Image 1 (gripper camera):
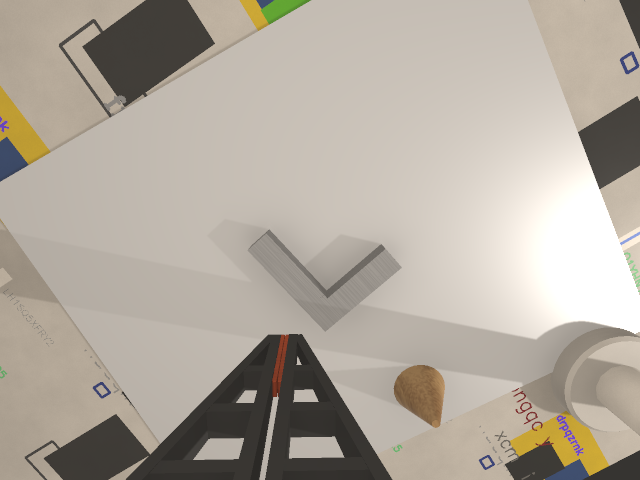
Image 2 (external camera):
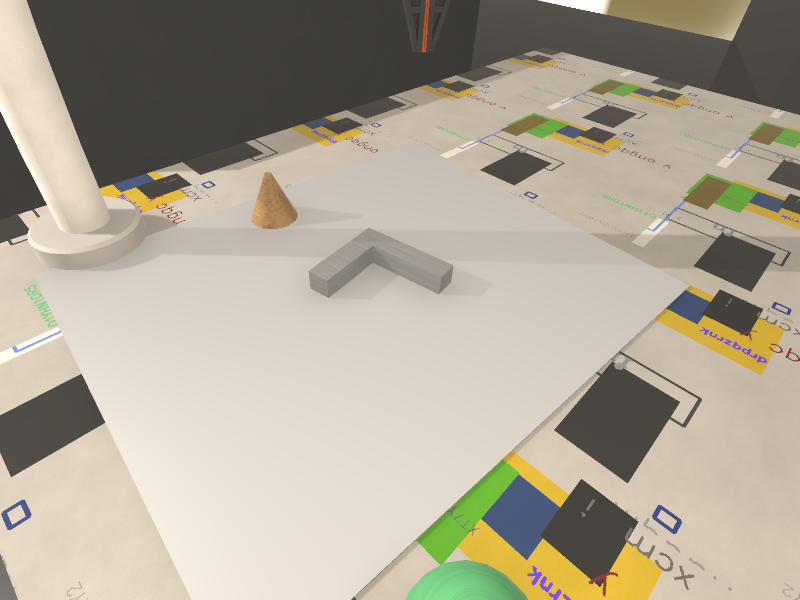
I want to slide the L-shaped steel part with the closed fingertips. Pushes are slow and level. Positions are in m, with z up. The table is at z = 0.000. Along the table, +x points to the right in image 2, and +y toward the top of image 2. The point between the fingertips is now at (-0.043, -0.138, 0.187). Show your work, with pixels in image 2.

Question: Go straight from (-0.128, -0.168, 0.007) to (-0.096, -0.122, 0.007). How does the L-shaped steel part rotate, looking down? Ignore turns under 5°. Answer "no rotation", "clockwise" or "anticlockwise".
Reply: Center of mass: (378, 262)
Path: (298, 309) to (344, 273)
Looking along the push, its line passes 0.015 m left of the center of mass.
Pushing on the left turns it clockwise.
Answer: clockwise
